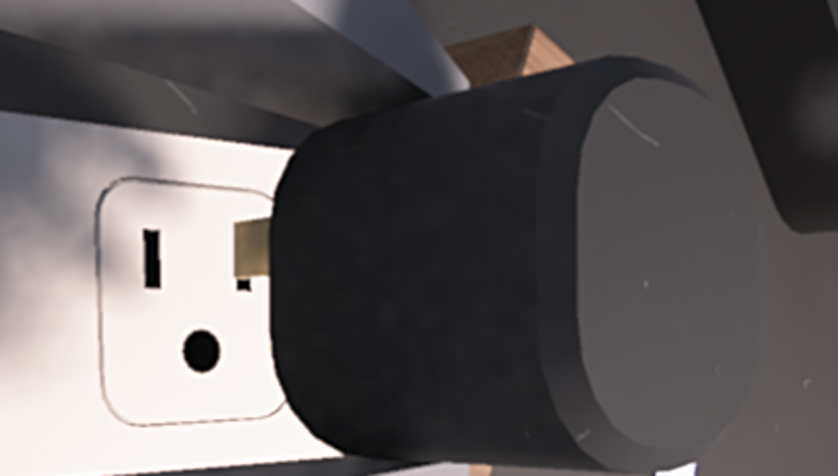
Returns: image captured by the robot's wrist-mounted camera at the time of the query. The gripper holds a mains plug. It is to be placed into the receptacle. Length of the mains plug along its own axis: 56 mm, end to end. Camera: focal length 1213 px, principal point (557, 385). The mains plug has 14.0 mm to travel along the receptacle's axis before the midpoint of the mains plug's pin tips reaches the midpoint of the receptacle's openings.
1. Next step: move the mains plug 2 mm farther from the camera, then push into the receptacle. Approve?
No. That move goes the wrong way. Shift the mains plug 2 mm closer to the camera. Then push it straight in.
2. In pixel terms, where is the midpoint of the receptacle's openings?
(200, 303)
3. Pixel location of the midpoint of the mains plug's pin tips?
(284, 299)
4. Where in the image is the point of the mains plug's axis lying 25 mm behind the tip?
(428, 287)
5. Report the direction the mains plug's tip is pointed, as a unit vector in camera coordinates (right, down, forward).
[-0.74, 0.00, 0.67]
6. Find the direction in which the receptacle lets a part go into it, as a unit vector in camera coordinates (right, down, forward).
[-0.75, 0.00, 0.66]
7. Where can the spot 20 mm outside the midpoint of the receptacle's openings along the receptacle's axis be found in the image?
(300, 295)
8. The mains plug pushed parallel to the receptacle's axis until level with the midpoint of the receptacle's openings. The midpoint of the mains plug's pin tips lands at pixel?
(215, 304)
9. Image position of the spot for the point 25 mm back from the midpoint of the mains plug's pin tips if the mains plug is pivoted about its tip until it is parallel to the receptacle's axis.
(431, 288)
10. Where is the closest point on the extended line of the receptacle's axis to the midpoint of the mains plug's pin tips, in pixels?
(268, 297)
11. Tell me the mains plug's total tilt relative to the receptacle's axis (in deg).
0.9
